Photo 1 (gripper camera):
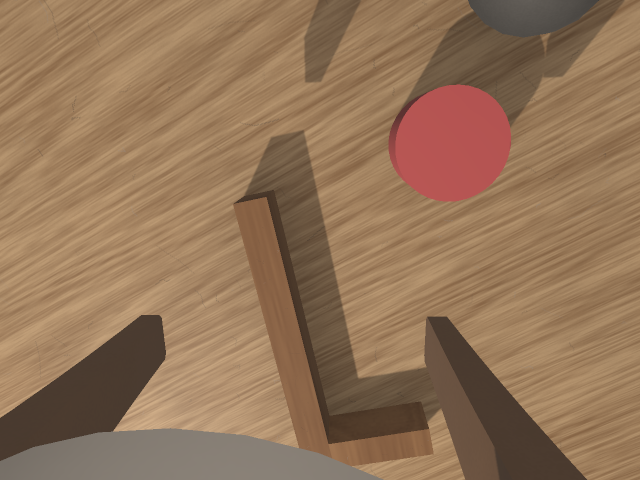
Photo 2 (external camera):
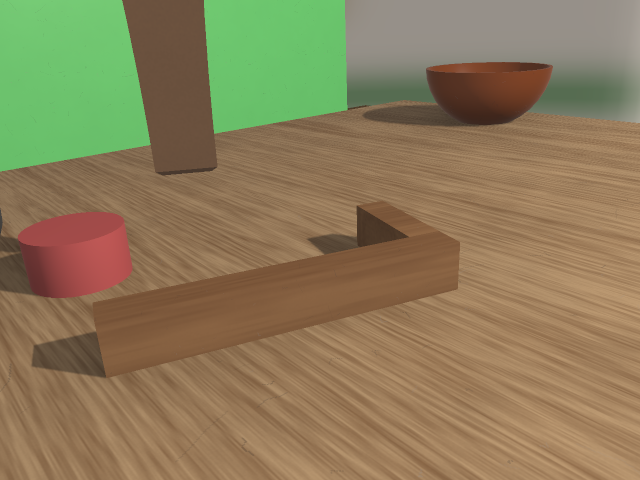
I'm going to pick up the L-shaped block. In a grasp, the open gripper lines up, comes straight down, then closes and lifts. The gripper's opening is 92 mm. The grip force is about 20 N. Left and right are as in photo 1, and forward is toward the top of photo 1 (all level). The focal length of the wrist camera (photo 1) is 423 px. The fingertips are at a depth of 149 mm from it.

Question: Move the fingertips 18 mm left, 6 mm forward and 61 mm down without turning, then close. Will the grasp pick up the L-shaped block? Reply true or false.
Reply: true
